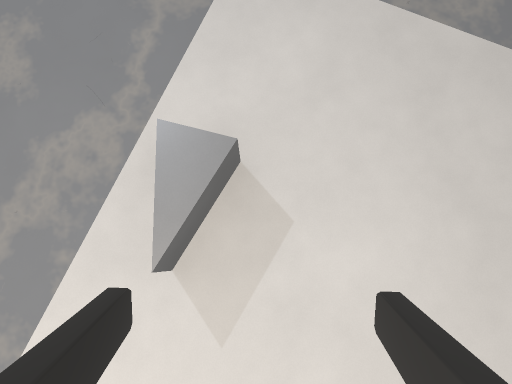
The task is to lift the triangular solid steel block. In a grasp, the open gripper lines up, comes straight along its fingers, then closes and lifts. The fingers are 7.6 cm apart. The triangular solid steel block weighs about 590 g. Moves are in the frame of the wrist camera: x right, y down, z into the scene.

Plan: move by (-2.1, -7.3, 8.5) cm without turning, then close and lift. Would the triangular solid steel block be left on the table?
Yes

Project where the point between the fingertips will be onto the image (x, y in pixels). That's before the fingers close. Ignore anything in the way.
(217, 127)

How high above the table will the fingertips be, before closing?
3.4 cm

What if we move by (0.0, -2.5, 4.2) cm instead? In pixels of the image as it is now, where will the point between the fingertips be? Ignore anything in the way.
(254, 218)

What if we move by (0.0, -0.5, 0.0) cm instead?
(253, 293)
